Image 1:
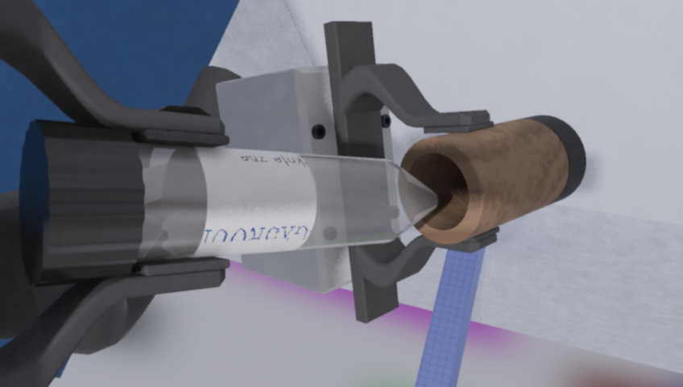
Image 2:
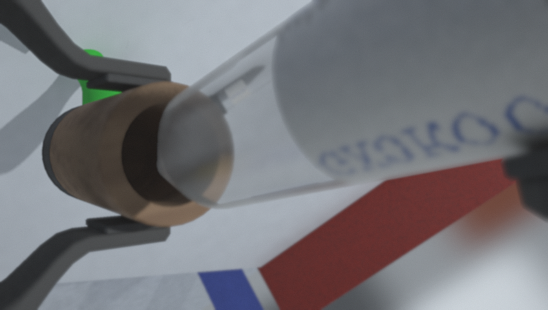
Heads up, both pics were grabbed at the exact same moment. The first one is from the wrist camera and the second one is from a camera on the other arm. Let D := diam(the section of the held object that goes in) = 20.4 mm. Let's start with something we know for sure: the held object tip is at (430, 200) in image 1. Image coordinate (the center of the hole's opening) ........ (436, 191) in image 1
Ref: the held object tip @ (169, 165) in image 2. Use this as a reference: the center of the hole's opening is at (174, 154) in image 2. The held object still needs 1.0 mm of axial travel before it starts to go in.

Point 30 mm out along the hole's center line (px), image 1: (350, 218)
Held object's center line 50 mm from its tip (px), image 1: (269, 201)
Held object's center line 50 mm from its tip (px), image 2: (375, 80)
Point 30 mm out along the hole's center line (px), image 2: (266, 156)
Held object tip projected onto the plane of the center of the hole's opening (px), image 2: (167, 165)
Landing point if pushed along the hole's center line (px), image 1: (433, 199)
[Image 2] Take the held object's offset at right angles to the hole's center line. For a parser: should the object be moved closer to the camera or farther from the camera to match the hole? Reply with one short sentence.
It should be moved farther from the camera.
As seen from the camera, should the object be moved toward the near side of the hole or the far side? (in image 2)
far
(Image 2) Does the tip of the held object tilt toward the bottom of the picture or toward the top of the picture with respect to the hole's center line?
Down
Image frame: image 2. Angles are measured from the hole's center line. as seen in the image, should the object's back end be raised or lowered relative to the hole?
it should be lowered.
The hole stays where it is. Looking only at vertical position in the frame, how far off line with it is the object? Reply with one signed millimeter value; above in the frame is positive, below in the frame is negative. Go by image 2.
-2.3 mm
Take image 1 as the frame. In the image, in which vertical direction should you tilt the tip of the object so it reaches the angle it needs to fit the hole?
Up
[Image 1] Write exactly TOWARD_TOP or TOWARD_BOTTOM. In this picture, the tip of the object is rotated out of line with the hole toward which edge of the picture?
TOWARD_BOTTOM
